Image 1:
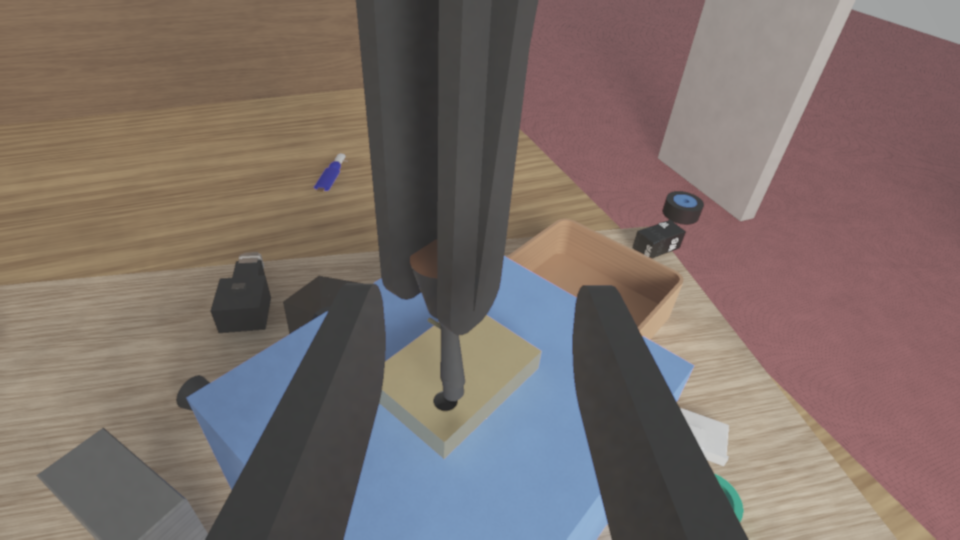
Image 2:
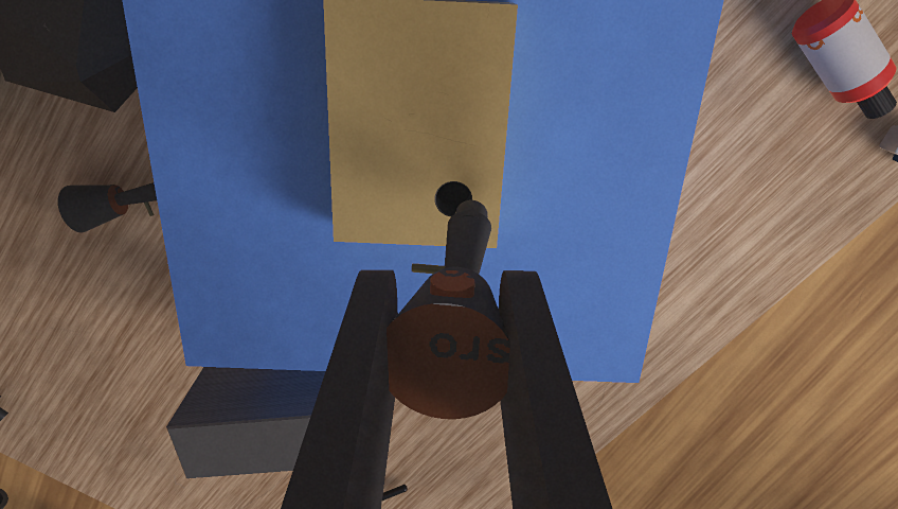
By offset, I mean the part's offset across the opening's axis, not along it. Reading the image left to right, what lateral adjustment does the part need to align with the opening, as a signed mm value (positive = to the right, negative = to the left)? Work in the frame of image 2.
-4.2 mm

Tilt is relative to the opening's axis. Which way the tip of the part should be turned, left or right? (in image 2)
It should be turned to the left.

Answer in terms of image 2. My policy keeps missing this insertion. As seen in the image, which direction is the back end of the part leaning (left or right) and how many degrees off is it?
Left, 6 degrees

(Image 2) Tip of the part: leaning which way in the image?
Right

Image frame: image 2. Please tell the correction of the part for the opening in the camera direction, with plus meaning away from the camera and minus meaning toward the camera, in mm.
-0.8 mm

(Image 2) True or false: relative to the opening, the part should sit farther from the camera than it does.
False
